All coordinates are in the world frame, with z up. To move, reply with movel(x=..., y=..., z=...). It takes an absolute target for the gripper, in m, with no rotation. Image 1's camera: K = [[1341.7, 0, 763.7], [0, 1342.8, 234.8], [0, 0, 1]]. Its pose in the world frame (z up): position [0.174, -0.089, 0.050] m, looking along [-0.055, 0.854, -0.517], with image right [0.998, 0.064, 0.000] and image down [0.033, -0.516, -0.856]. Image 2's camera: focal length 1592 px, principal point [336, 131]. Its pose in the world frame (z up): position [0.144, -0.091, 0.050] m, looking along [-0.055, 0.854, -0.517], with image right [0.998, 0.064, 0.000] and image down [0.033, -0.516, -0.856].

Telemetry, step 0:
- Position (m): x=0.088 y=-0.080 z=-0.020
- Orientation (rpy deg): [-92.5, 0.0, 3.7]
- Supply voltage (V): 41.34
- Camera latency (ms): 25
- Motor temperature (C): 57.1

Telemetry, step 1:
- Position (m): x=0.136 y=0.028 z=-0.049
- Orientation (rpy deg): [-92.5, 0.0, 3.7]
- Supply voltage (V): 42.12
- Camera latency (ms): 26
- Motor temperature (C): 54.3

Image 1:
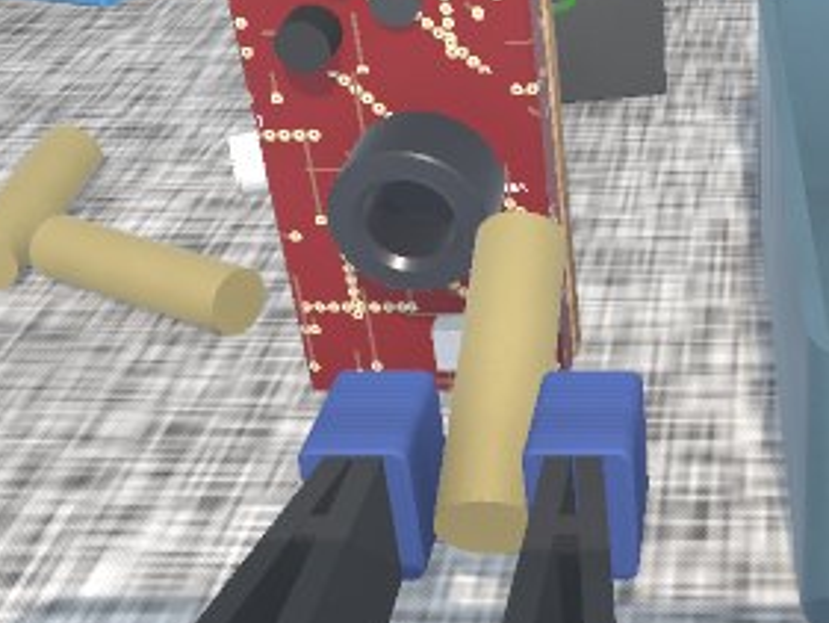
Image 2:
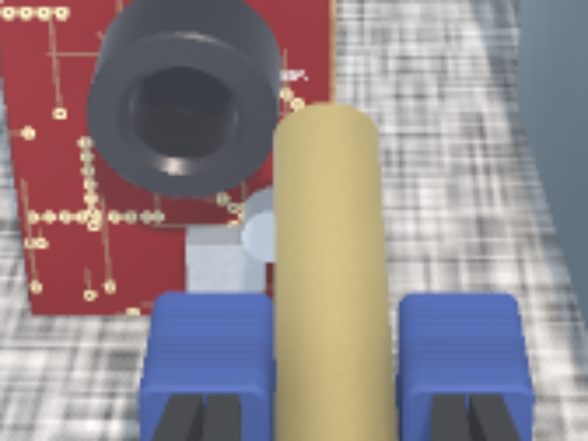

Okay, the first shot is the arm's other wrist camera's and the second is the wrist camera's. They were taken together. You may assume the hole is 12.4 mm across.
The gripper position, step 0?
x=0.088 y=-0.080 z=-0.020
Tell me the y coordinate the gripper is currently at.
0.028
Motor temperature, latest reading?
54.3 C
